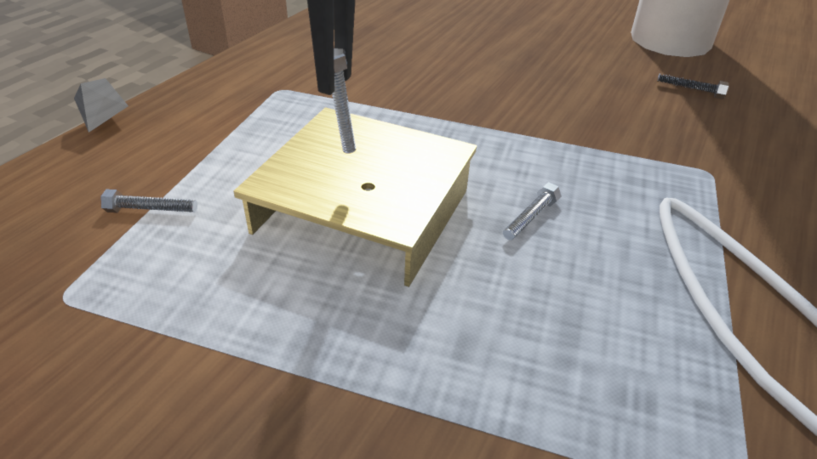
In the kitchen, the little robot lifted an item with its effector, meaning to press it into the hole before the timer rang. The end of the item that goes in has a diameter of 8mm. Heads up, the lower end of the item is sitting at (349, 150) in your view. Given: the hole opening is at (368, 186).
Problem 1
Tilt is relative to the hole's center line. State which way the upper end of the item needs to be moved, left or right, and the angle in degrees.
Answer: Right, 7 degrees

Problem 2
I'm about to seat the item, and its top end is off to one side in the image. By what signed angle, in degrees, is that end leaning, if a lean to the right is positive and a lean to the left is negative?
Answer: -7°

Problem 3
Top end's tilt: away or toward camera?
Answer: away

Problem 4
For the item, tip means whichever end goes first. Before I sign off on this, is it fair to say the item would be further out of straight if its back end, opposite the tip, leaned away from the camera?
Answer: Yes

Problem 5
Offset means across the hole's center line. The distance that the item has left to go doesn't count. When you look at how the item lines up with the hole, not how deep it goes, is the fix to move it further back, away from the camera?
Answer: No

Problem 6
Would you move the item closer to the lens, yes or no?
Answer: Yes

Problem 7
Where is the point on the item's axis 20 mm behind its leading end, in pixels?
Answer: (343, 118)

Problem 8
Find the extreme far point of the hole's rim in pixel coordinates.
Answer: (367, 182)

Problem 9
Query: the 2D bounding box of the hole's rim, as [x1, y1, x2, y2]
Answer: [360, 182, 375, 191]

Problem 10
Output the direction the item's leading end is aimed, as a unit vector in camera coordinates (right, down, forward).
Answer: [0.09, 0.78, 0.62]

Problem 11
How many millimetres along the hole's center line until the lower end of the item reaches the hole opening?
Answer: 21.3 mm

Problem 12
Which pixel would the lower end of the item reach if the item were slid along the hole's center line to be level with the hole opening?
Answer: (350, 181)
